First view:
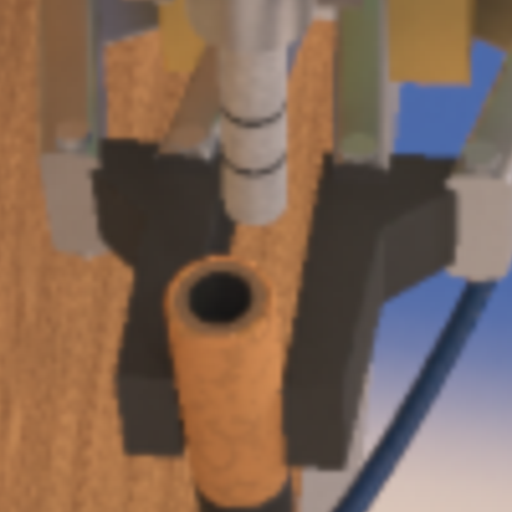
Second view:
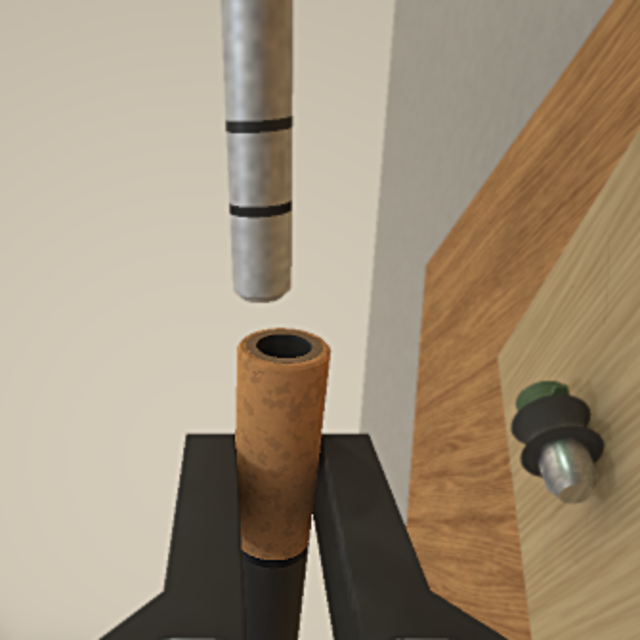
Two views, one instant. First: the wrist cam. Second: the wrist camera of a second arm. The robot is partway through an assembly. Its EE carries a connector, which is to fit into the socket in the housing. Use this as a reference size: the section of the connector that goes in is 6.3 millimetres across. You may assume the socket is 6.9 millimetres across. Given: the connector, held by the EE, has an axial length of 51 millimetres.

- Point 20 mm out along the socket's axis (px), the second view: [295, 173]
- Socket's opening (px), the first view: [220, 297]
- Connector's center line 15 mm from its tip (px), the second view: [259, 146]

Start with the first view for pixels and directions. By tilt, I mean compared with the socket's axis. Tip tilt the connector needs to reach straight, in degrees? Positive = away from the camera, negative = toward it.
-4°

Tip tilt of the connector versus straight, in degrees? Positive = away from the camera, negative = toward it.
+4°

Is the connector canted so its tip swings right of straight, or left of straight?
Left

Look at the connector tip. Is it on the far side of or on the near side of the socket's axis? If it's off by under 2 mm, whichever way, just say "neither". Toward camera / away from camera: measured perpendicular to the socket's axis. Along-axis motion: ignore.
Far side

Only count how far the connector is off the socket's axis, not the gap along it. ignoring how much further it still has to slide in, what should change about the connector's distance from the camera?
make it closer
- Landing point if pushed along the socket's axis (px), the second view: [259, 366]
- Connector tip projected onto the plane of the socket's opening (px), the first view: [260, 258]
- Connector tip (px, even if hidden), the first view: [255, 206]
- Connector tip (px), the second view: [262, 296]
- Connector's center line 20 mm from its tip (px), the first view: [252, 77]
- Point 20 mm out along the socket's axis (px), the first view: [204, 169]
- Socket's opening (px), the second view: [284, 346]

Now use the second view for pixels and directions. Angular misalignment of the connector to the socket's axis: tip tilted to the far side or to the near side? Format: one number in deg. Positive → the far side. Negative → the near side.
-3

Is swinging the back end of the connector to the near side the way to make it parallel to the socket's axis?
Yes
